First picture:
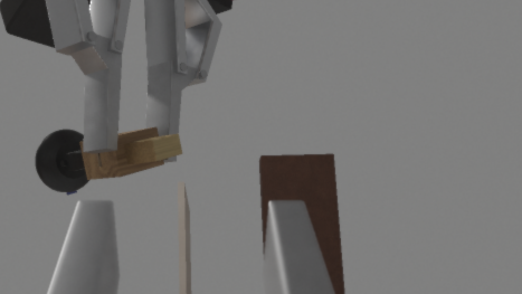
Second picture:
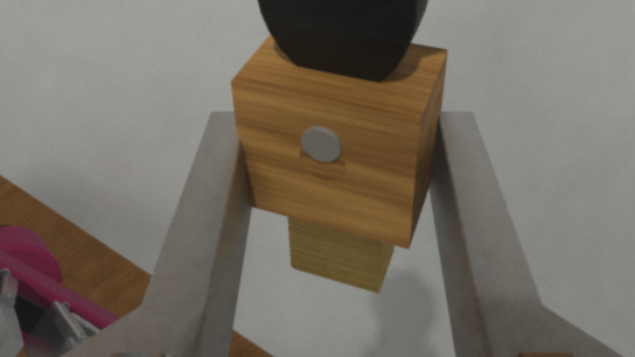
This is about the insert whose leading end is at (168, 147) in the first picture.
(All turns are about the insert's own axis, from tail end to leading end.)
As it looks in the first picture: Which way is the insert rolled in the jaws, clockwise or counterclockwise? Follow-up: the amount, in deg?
19° counterclockwise
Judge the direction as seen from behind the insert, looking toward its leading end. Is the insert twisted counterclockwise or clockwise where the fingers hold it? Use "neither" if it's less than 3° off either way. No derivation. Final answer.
Clockwise
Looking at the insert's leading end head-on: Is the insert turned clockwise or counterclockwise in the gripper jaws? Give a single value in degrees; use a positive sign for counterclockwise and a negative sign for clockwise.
19
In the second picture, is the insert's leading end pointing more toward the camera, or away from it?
Away
